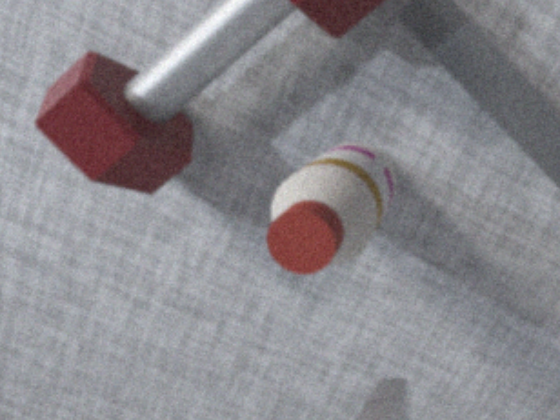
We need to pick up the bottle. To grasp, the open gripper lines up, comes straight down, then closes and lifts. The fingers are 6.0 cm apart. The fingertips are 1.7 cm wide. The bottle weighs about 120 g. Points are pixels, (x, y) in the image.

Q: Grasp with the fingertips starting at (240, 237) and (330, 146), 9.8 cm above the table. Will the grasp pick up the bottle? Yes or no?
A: No
